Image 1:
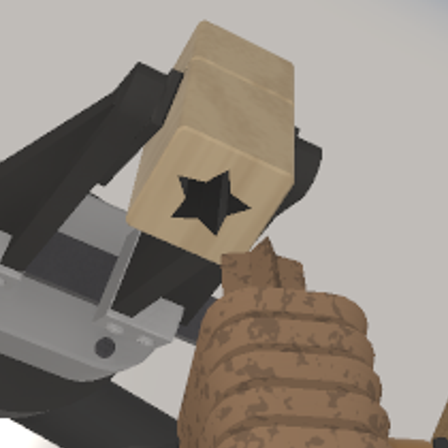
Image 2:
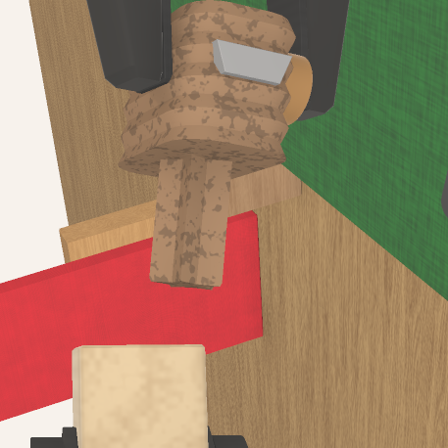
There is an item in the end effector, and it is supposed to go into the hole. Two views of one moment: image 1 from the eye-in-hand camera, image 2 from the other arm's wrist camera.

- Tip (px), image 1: (258, 267)
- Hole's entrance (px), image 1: (209, 201)
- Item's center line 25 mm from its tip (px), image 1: (275, 424)
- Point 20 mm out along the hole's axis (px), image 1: (196, 299)
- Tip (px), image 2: (186, 285)
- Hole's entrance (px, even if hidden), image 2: (134, 346)
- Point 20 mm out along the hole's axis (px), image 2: (131, 213)
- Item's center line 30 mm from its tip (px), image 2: (203, 91)
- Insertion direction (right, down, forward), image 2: [0.01, 0.99, -0.12]
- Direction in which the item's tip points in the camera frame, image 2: [-0.11, 0.99, -0.12]
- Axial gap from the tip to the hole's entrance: 9.1 mm
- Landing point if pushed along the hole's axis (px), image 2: (188, 346)
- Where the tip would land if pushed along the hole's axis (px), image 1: (260, 225)
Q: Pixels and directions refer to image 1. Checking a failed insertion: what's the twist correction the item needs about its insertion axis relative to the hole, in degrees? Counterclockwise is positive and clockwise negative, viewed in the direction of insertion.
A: -16°
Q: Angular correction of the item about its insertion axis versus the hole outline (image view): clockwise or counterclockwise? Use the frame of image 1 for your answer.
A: clockwise
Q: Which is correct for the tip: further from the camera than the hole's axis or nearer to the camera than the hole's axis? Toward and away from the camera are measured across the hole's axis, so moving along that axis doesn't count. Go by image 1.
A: Further
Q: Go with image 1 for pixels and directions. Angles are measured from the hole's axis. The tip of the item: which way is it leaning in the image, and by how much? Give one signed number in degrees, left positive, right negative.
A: 6°
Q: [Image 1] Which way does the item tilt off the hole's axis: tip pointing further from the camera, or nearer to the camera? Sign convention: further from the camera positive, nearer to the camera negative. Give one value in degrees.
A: -3
